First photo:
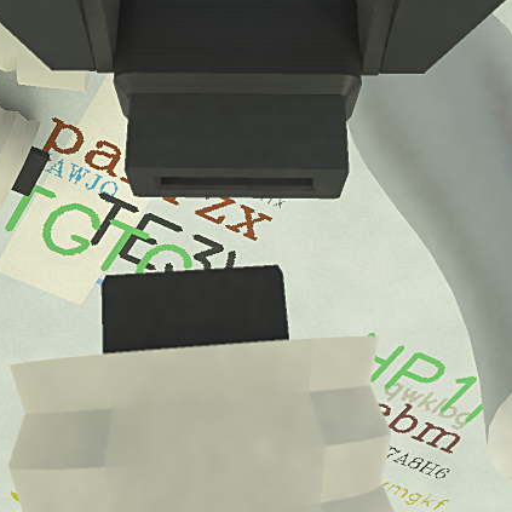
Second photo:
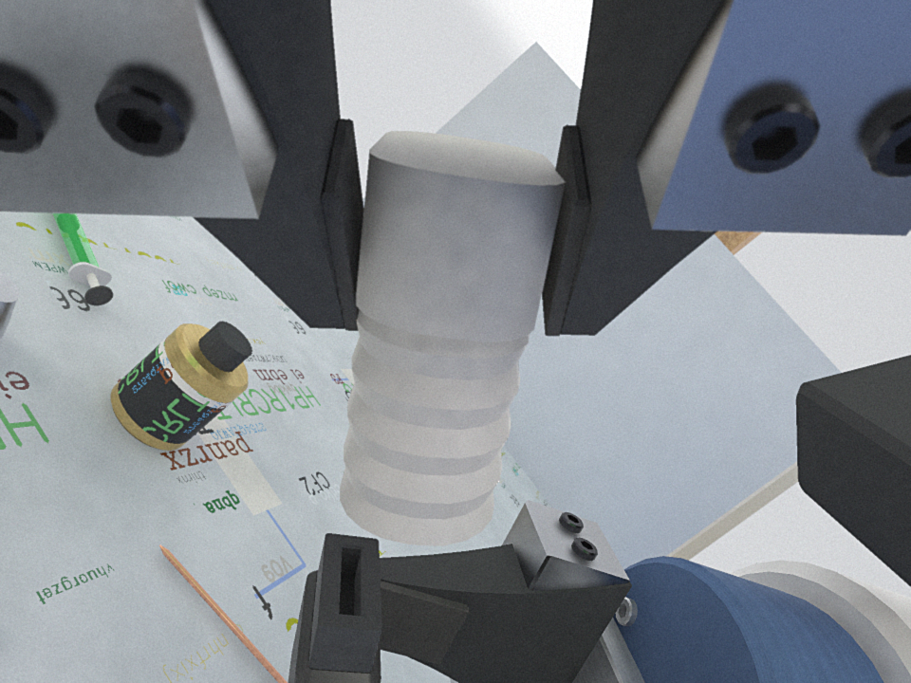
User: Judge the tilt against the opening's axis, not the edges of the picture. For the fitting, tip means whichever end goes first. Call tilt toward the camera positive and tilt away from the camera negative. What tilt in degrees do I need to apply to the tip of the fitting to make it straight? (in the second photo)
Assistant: +6°
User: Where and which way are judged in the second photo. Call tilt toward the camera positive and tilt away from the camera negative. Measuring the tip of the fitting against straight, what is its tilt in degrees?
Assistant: -6°
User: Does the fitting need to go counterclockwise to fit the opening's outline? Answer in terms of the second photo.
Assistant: Yes
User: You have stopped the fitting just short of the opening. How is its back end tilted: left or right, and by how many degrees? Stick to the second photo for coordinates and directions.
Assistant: Left, 5°
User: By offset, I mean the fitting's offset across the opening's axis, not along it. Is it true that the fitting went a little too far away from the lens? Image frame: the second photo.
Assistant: Yes
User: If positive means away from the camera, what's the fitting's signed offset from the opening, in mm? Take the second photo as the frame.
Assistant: +4.5 mm
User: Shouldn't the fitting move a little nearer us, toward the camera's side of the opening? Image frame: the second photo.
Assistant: Yes
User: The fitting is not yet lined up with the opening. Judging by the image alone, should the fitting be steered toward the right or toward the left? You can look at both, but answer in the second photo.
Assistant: Toward the left
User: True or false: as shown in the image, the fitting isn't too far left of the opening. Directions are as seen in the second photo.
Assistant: True
